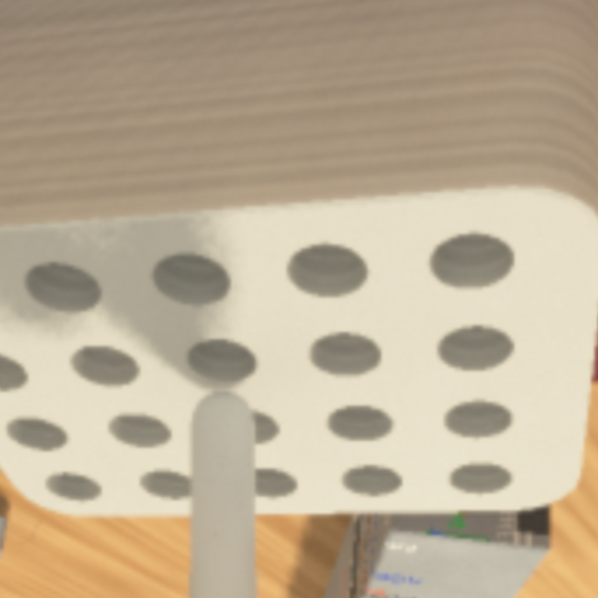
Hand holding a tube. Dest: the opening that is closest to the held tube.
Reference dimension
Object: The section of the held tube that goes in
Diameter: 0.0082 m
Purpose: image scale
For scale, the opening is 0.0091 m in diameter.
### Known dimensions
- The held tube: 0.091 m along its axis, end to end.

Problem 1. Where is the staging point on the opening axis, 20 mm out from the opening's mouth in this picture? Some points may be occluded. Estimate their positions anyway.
(205,500)
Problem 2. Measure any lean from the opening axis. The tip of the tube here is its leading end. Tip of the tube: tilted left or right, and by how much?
Left by 6°
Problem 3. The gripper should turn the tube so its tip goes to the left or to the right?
So the tip goes to the right.
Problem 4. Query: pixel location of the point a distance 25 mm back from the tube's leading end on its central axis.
(222,571)
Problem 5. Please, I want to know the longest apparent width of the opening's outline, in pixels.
71 px
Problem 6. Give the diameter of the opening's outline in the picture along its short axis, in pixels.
41 px
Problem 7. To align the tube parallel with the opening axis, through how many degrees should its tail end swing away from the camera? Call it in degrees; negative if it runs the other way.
1
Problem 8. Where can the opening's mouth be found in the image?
(222,361)
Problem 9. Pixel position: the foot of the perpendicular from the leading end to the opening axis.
(220,377)
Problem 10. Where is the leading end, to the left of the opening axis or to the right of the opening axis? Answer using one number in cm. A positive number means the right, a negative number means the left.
0.1
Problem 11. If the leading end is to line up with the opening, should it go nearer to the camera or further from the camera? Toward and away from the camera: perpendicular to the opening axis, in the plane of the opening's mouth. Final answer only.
nearer
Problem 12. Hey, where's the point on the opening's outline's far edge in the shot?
(219,381)
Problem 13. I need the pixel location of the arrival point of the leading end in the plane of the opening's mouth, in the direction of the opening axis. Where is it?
(224,380)
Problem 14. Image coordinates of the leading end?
(222,396)
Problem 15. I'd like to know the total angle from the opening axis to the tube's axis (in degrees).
6°
